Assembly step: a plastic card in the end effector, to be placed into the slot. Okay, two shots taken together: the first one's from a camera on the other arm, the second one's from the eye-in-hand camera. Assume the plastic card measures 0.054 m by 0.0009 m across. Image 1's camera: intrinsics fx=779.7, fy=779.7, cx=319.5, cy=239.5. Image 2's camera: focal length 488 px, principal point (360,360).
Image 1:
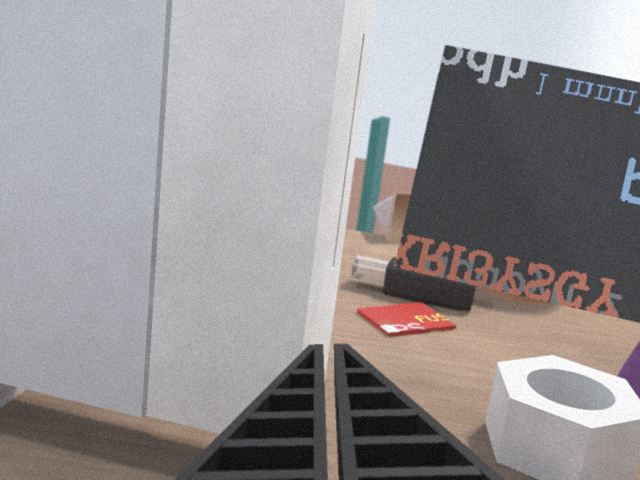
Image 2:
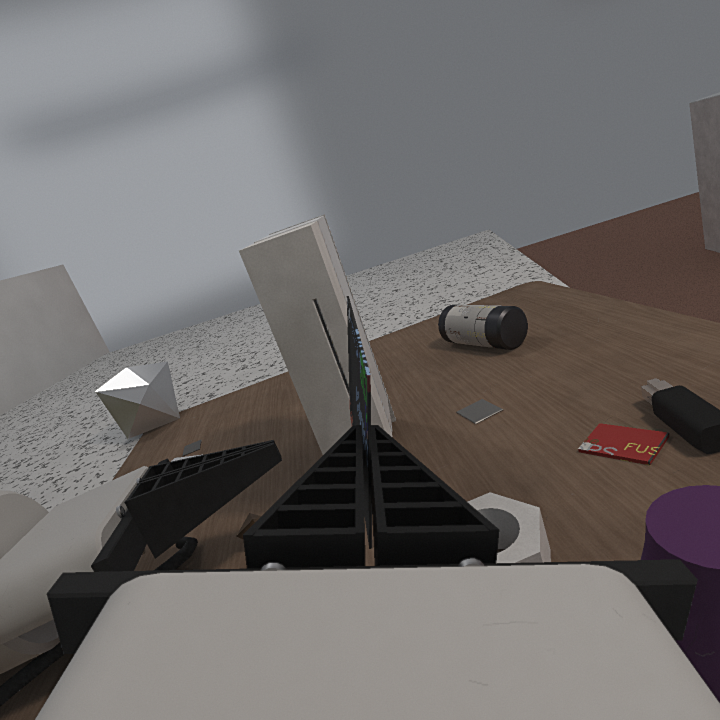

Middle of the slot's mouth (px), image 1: (347,156)
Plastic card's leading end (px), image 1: (419,155)
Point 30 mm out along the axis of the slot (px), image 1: (477,178)
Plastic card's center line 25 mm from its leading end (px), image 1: (524,177)
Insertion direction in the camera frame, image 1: [-0.96, -0.18, 0.20]
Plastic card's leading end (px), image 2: (349,357)
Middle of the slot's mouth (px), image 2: (335,354)
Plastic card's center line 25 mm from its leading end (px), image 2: (353,379)
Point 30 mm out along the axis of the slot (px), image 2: (332,377)
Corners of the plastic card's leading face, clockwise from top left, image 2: (346,299), (348,299), (351,410), (349,410)
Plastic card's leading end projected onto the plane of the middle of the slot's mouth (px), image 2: (349,346)
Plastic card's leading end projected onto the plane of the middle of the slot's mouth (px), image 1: (355,145)
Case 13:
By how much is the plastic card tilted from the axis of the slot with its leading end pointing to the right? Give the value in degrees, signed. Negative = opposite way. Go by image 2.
-4
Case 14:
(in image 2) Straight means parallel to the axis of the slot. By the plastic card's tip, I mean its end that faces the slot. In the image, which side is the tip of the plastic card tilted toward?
Left
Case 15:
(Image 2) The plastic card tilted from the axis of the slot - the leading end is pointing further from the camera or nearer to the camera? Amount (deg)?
2° nearer
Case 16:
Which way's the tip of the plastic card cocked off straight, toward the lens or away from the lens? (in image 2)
Toward
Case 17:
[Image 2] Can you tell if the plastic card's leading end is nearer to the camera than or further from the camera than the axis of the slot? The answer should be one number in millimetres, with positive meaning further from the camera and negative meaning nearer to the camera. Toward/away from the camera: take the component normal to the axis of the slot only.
-4.5
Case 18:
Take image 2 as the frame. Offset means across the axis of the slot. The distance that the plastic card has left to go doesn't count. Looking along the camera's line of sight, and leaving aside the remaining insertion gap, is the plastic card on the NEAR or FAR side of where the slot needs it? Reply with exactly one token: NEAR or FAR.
NEAR
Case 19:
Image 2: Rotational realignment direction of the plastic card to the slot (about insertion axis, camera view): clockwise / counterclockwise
counterclockwise
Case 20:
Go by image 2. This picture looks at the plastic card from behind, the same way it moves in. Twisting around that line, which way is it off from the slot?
Clockwise.
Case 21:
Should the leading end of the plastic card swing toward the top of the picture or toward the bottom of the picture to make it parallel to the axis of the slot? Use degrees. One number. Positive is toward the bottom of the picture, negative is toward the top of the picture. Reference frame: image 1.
3
